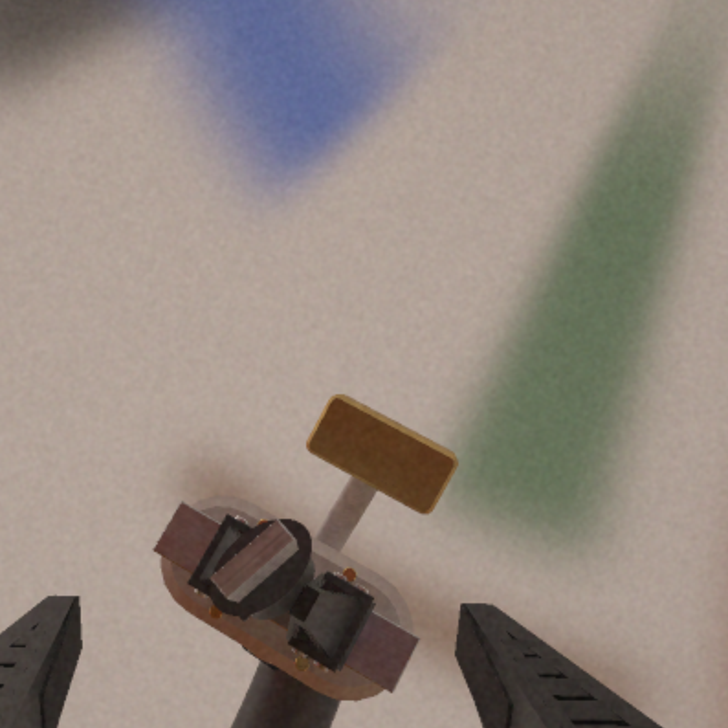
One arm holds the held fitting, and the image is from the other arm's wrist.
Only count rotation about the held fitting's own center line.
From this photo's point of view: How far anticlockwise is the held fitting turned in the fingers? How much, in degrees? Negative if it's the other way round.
-20
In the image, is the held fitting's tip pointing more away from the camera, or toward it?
Toward
